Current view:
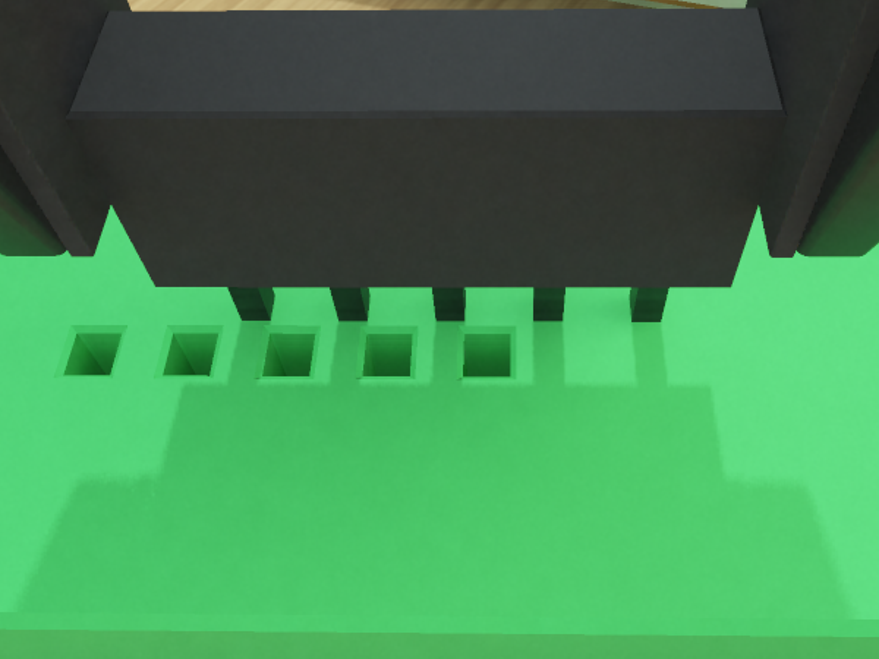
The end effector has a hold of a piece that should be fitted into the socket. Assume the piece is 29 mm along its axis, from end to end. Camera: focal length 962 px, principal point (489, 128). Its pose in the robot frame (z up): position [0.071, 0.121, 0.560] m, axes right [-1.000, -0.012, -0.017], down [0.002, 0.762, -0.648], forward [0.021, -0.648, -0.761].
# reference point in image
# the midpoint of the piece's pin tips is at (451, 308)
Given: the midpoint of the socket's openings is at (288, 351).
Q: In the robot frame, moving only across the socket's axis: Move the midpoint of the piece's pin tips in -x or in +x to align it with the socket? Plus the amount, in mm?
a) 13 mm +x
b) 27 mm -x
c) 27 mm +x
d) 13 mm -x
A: a

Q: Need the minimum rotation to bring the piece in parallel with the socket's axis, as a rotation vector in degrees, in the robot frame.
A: [0, 0, 0]

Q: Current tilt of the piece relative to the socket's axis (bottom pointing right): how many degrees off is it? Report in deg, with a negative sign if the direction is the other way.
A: 0

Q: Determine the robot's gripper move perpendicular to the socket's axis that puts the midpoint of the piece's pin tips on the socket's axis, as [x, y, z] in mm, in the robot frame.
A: [13.0, 3.9, 0.0]

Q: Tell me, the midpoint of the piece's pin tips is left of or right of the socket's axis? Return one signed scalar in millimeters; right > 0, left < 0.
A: 14

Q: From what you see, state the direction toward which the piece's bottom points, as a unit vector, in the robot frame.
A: [0.00, 0.00, -1.00]

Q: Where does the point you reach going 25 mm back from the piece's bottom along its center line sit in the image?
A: (432, 107)

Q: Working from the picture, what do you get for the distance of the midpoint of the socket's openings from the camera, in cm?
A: 8.1 cm

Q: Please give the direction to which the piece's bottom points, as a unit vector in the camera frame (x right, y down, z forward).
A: [0.02, 0.65, 0.76]

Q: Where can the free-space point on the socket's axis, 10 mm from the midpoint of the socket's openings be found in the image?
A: (263, 286)

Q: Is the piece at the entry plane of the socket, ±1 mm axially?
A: Yes

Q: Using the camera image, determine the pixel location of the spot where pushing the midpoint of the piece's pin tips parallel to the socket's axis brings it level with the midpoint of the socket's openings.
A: (451, 309)
